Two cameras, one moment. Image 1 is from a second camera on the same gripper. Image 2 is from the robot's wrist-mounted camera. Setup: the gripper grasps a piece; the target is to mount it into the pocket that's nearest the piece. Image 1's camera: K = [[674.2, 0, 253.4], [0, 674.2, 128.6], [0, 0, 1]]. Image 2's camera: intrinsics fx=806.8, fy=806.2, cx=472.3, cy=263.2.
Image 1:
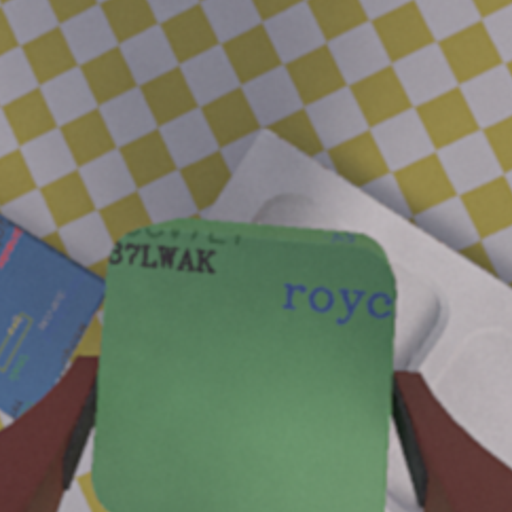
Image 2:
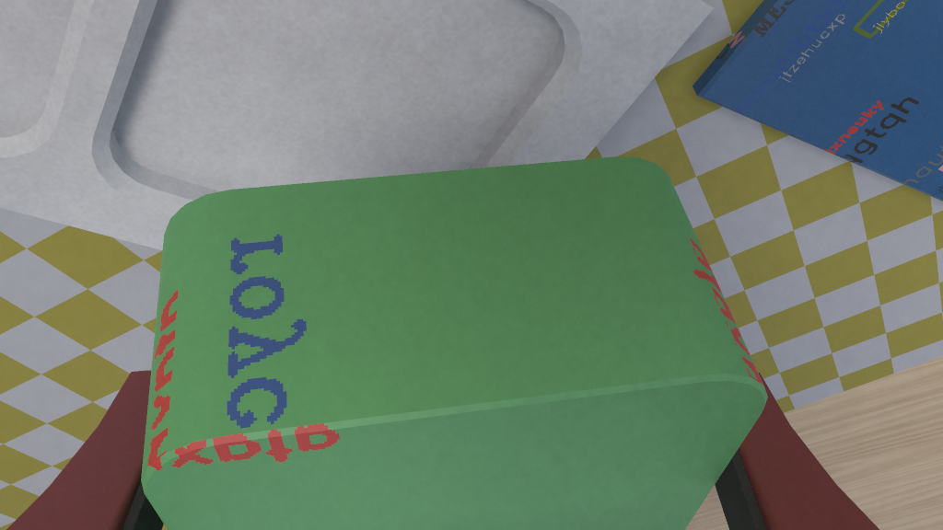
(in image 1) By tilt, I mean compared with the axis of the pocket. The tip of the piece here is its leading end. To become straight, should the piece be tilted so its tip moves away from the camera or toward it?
It should be tilted so its tip moves toward the camera.

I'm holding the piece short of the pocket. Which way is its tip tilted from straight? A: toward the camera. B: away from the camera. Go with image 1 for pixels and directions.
B

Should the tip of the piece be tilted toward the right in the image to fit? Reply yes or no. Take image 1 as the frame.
no

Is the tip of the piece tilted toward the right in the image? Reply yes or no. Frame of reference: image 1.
yes

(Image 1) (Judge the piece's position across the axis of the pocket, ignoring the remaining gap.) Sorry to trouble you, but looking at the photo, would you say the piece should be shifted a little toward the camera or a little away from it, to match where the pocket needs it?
away

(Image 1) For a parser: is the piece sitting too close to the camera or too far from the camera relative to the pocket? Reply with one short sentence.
It is too close to the camera.

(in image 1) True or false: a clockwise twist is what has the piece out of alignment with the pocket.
False

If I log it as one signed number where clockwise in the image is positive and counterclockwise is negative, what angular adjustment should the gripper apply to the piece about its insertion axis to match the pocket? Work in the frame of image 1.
29°

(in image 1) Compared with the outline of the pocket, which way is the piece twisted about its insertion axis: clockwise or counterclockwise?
It's twisted counterclockwise.

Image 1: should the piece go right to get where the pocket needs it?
yes
